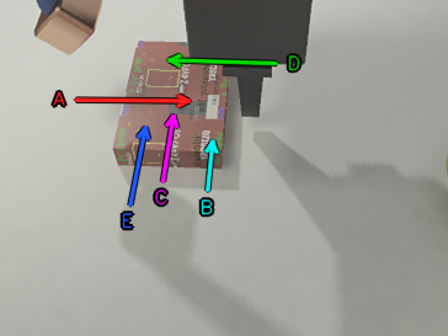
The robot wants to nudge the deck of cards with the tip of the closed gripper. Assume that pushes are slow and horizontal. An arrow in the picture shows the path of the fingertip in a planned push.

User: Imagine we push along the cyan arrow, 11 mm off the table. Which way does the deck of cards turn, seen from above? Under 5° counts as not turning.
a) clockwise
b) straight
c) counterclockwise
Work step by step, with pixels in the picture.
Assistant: The push goes from [207, 190] to [212, 141].
In the picture, it goes mostly up.
The center of mass is at [177, 101].
The push's line passes right of the center of mass.
Pushing up, right of the center of mass, turns it counterclockwise.
Answer: c
